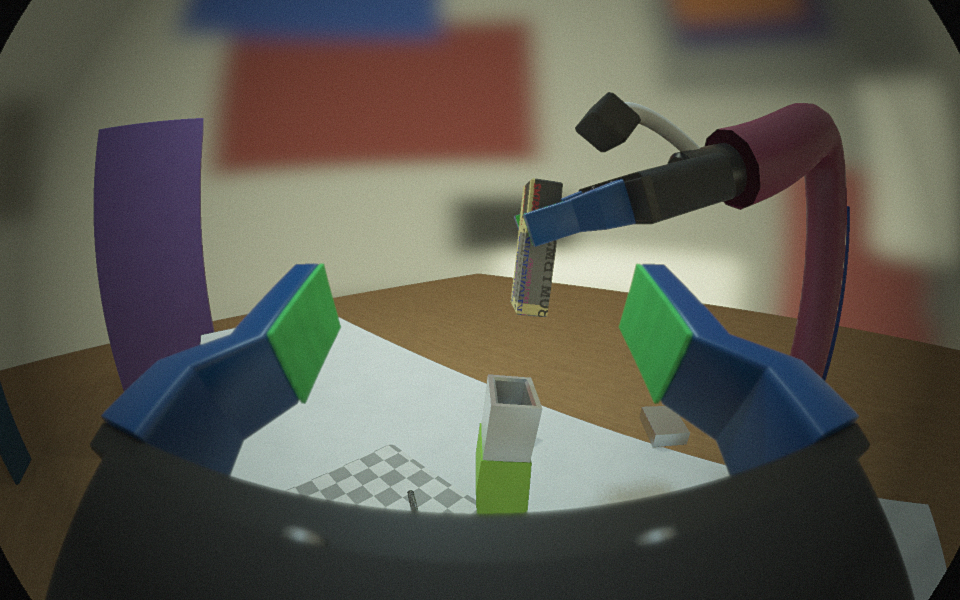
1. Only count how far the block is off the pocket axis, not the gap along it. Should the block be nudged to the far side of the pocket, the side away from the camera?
Yes

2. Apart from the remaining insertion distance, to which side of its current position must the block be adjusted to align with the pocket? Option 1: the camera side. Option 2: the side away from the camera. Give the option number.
2

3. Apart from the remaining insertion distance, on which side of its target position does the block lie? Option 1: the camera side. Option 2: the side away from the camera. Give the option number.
1
